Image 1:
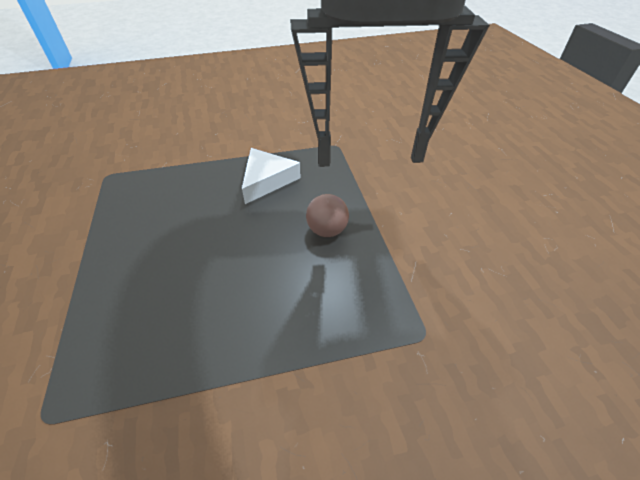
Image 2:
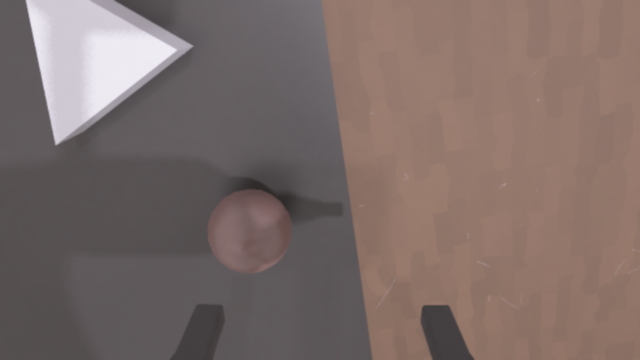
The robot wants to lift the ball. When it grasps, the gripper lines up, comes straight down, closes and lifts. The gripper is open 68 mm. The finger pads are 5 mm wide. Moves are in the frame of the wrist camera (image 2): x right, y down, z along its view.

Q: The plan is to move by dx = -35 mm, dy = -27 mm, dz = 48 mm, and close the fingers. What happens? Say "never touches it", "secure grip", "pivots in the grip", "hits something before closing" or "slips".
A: secure grip

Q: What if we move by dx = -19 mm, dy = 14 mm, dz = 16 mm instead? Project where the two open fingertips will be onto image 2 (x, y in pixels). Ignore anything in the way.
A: (185, 334) and (360, 335)

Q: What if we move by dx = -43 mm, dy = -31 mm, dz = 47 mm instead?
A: (157, 212) and (302, 212)

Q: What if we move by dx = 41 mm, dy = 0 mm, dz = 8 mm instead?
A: (340, 305) and (526, 306)
